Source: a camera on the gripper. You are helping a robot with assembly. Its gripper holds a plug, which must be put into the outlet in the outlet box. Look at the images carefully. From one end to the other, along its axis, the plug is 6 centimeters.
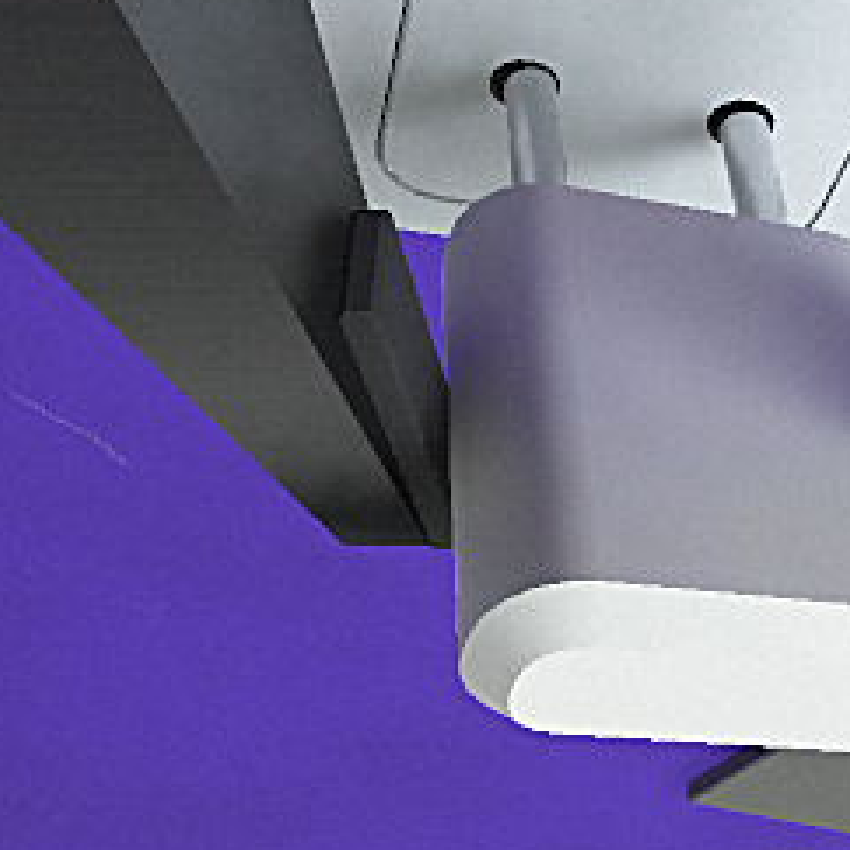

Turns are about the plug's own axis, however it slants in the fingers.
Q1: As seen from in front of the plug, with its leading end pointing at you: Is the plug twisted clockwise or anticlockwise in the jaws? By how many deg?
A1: anticlockwise, 20 degrees
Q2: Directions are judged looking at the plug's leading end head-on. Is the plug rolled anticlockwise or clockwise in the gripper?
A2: anticlockwise
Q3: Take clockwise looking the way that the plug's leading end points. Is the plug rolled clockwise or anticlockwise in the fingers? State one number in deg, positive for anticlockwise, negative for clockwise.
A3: -20
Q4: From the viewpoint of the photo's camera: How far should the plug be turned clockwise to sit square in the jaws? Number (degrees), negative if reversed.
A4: -20
